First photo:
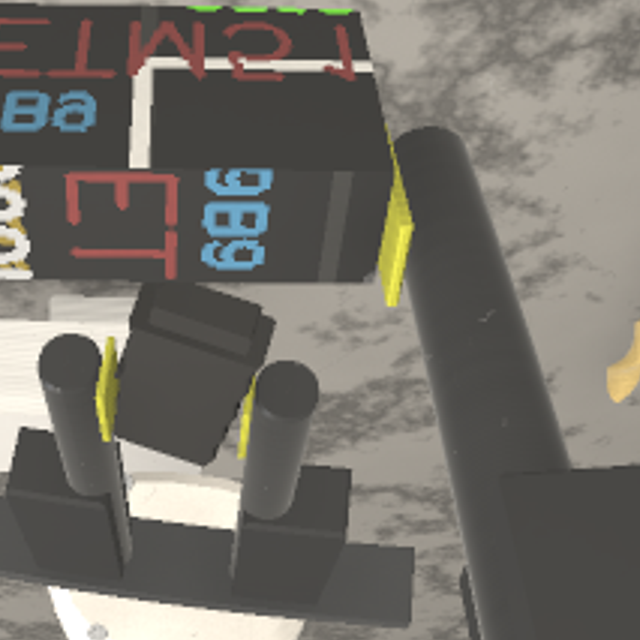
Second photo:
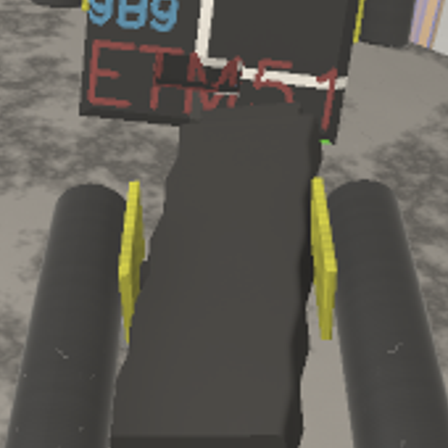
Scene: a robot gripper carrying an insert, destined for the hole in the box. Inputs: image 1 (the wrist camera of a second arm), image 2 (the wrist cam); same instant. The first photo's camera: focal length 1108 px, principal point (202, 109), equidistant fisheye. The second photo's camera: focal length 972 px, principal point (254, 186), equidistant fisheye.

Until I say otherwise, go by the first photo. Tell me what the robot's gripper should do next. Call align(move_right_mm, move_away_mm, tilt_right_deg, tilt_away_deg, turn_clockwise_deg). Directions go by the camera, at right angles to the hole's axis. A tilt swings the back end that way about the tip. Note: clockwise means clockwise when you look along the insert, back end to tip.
align(-8.5, 0.0, 6, -18, 16)
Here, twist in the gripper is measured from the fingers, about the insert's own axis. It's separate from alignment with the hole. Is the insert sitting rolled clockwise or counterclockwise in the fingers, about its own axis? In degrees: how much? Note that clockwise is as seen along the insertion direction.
counterclockwise, 9.5°
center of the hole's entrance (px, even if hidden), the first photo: (143, 183)
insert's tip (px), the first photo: (208, 306)
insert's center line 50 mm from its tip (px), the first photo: (169, 419)
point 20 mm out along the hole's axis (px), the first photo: (144, 294)
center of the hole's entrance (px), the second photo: (198, 73)
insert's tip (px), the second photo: (254, 120)
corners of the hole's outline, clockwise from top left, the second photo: (156, 51), (243, 61), (239, 95), (153, 85)
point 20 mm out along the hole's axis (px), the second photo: (196, 110)
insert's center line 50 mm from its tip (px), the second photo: (210, 391)
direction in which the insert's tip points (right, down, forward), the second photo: [0.09, -0.62, 0.78]
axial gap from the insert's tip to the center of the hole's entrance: 22.0 mm
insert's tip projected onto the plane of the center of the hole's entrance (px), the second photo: (249, 79)
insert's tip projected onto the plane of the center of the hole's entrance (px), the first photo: (214, 184)
